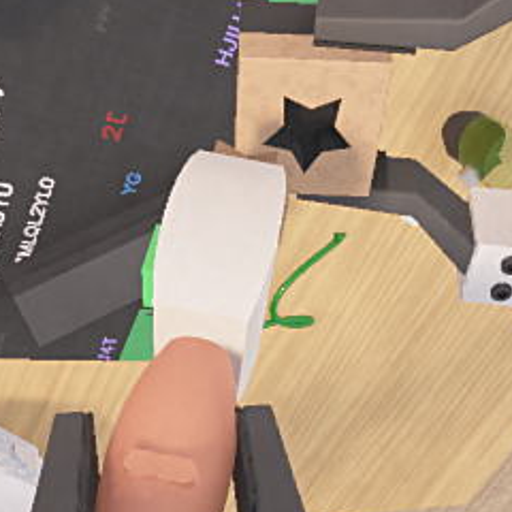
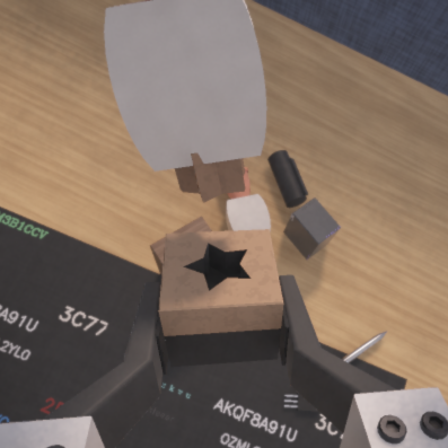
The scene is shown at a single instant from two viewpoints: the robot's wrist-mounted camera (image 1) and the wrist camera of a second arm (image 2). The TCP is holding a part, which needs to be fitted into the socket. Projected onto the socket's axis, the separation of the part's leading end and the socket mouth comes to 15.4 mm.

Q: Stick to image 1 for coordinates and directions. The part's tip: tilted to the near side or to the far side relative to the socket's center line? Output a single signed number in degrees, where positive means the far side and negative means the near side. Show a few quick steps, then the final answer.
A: Tip at (244, 175)
50 mm back along its center line: (184, 408)
If it were straight, that would be at (244, 383)
The difference has a component of 29.5 px to the far side
At about 4.45 px/mm, that's 29.5 / 4.45 = 6.6 mm
Its rear end leans asin(6.6 / 50) = 8° that way, so its tip points to the near side
So: -8
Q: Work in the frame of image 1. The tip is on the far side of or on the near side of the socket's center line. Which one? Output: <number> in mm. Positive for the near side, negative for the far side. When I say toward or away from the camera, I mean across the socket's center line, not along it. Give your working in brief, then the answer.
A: Image 1: tip at (244, 175), socket at (308, 132)
Image 2: tip at (216, 187), socket at (219, 264)
Let g be the gap along the axis, d the offset away from image 1's camera, and s the offset to the right in image 1
s ≈ -12.4 mm
In image 1 it looks 6.0 mm out along the axis: 0.53 g + 0.85 d + 0.06 s = 6.0
In image 2 it looks 19.8 mm out along the axis: 0.72 g - 0.08 d - 0.68 s = 19.8
Solving: g = 15.6 mm, d = -1.8 mm
So: 1.8
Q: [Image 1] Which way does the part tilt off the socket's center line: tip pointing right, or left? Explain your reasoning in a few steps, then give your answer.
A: Tip at (244, 175)
50 mm back along its center line: (184, 408)
If it were straight, that would be at (244, 383)
The difference has a component of 64.9 px left
At about 6.86 px/mm, that's 64.9 / 6.86 = 9.5 mm
Its rear end leans asin(9.5 / 50) = 11° that way, so its tip points right
So: right
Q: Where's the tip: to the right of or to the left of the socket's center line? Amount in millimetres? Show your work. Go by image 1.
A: Tip at (244, 175), socket at (308, 132)
Gap along the axis ≈ 15.4 mm
Pushed straight in, it lands at (244, 129)
Its miss has a component of 63.5 px left
Scale that way ≈ 5.12 px/mm
Offset = 63.5 / 5.12 = 12.4 mm
So: left, 12.4 mm
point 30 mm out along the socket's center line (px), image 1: (317, 229)
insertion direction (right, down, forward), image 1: [0.00, -0.76, 0.65]
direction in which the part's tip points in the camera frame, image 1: [0.18, -0.83, 0.52]
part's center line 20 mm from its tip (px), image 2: (198, 105)
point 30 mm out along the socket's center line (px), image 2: (214, 160)
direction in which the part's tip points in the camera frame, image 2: [0.14, 0.81, 0.57]
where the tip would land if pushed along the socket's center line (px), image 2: (219, 234)
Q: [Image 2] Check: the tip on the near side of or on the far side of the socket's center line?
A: far side
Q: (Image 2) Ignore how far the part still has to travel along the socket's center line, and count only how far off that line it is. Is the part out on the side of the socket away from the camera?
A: Yes
